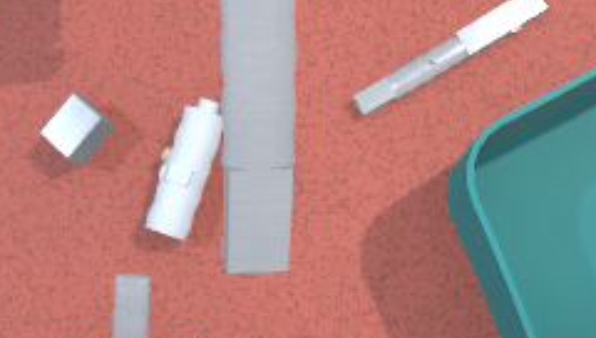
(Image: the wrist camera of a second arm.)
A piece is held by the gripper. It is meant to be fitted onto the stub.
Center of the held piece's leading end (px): (254, 264)
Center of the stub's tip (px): (132, 275)
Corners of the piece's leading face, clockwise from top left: (222, 256), (280, 254), (289, 272), (227, 274)
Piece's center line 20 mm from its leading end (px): (258, 142)
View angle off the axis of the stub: 79 degrees
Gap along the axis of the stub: 2.0 mm
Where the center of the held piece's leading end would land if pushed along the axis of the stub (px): (254, 276)
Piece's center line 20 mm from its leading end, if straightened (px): (260, 138)
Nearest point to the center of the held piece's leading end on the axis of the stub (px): (133, 262)
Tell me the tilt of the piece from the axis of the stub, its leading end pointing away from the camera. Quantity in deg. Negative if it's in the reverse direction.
15
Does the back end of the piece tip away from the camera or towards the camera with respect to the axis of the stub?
Towards
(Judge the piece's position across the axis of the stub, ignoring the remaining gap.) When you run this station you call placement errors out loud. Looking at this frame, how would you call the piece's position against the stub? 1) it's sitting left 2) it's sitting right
2
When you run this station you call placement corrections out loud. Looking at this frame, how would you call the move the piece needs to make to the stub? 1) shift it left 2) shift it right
1
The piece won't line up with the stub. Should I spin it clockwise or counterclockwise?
Spin it 13° clockwise.
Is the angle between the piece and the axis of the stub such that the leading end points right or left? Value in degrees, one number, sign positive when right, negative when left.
2
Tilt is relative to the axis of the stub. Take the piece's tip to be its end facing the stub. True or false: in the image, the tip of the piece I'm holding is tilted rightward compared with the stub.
True
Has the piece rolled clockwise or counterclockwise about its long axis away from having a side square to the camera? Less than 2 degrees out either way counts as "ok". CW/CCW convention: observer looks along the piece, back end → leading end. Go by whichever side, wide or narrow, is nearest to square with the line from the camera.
Counterclockwise
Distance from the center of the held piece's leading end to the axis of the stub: 19.6 mm
